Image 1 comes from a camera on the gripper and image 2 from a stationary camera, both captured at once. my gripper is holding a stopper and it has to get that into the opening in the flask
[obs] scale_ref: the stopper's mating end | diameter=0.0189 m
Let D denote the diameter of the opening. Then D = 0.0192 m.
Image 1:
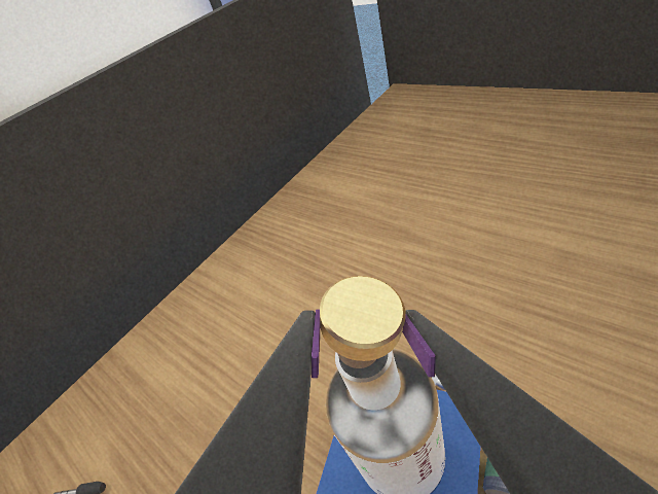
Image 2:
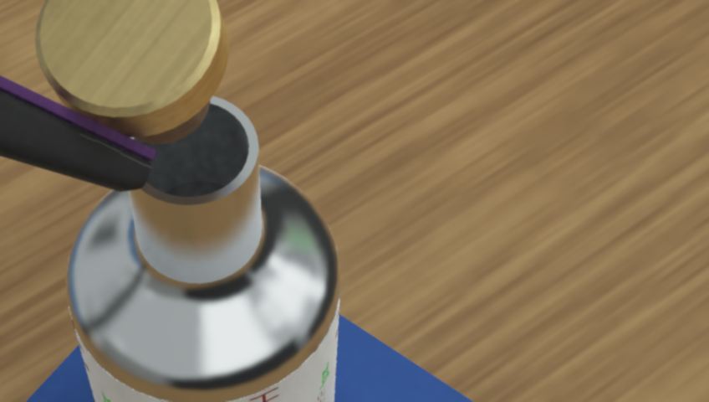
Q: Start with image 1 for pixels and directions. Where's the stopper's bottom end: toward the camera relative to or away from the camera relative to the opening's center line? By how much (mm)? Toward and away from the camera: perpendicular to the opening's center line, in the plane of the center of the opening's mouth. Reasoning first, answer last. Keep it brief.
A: Image 1: leading end at [357, 348], opening at [363, 354]
Image 2: leading end at [162, 99], opening at [190, 147]
Let g be the gap along the axis, d the offset away from image 1's camera, and s the offset to the right in image 1
s ≈ -1.0 mm
In image 1 it looks 2.7 mm out along the axis: 0.51 g + 0.86 d + 0.01 s = 2.7
In image 2 it looks 8.0 mm out along the axis: 0.57 g - 0.13 d - 0.81 s = 8.0
Solving: g = 11.7 mm, d = -3.8 mm
Answer: toward, 3.8 mm
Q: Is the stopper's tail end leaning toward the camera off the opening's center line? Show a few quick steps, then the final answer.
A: Leading end at [357, 348]
20 mm back along its center line: [361, 317]
If it were straight, that would be at [345, 316]
The difference has a component of 5.5 px toward the camera
At about 2.59 px/mm, that's 5.5 / 2.59 = 2.1 mm
Its tail end leans asin(2.1 / 20) = 6° that way, so its leading end points away from the camera
Answer: yes
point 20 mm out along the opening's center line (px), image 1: [352, 326]
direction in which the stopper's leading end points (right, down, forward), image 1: [0.00, 0.68, 0.73]
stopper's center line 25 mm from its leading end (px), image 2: [126, 28]
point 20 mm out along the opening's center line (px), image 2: [182, 72]
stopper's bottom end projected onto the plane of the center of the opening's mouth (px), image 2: [168, 142]
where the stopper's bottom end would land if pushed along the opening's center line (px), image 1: [363, 363]
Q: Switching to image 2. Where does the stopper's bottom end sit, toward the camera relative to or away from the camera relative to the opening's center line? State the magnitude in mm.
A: away, 1.6 mm
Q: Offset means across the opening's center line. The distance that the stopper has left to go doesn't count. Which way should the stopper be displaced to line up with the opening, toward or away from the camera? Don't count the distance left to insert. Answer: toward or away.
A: toward
